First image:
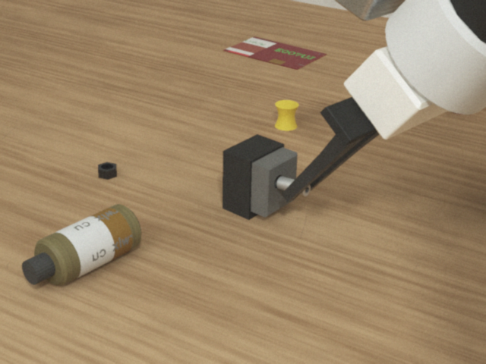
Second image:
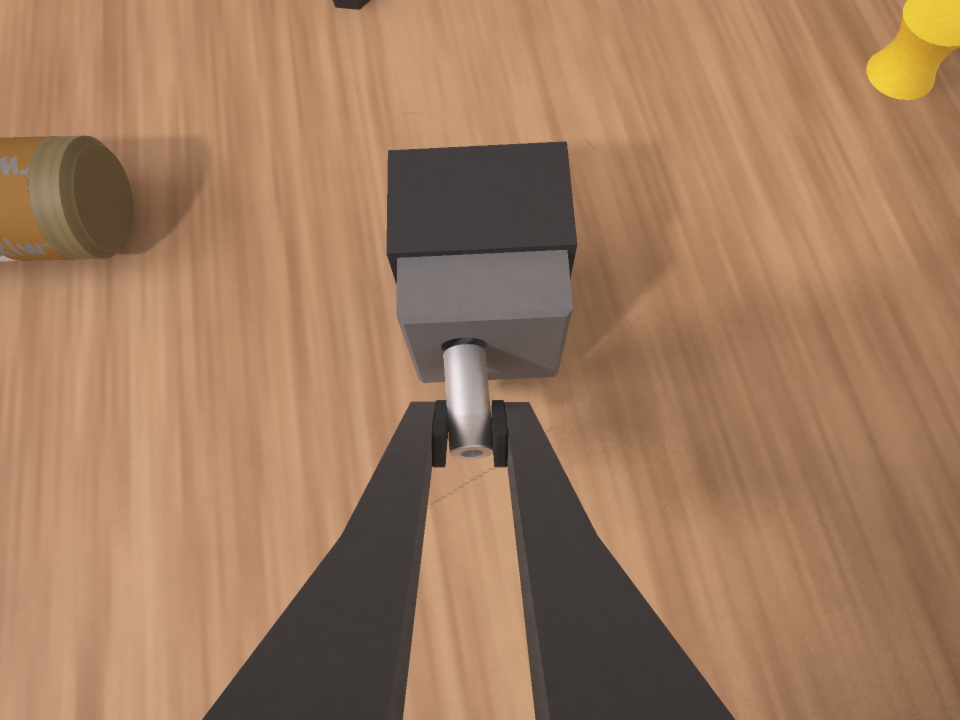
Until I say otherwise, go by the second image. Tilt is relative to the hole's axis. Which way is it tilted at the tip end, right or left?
left

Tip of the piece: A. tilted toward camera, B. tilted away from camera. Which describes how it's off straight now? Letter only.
B

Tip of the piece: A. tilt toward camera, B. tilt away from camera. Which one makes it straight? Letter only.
A
